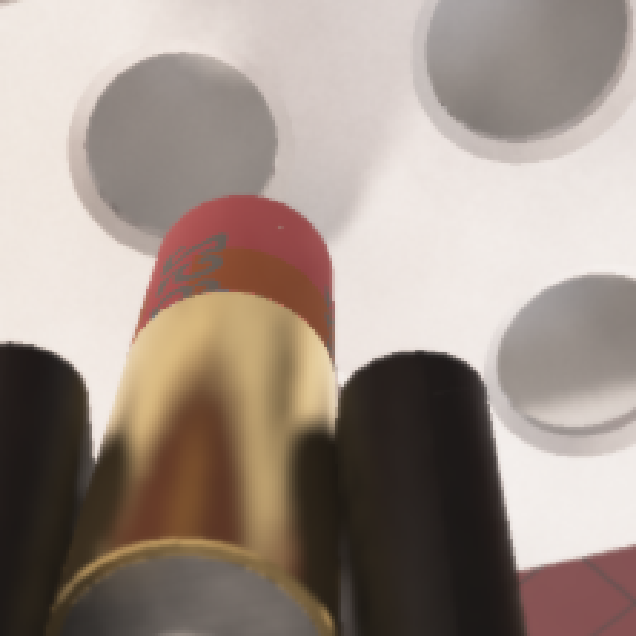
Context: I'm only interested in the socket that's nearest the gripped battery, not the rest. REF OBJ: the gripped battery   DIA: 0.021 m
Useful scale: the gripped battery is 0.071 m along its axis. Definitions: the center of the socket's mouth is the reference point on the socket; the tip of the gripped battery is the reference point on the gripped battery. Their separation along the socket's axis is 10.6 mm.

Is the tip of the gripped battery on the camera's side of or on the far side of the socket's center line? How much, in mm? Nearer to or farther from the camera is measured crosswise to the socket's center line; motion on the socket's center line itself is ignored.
Far side, 11.5 mm
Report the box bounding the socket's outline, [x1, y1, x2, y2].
[83, 56, 277, 245]
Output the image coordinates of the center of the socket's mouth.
(180, 154)
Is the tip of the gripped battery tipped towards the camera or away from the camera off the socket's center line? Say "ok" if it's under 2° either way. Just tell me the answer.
ok
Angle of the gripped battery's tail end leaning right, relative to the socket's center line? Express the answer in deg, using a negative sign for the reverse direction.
-3.6
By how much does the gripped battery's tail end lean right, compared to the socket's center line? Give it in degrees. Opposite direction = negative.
-3.6
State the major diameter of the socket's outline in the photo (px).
195 px
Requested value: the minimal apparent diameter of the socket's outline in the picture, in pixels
188 px
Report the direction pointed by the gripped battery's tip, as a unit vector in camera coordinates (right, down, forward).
[0.12, -0.47, 0.88]
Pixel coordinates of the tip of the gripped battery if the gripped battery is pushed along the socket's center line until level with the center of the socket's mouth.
(242, 246)
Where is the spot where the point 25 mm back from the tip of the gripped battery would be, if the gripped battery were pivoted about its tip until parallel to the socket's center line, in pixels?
(246, 375)
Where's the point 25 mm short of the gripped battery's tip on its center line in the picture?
(230, 375)
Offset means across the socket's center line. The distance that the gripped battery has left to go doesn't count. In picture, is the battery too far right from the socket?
Yes
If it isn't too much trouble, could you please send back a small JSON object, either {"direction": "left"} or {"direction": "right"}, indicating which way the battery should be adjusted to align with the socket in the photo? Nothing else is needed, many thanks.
{"direction": "left"}
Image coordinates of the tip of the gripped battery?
(243, 278)
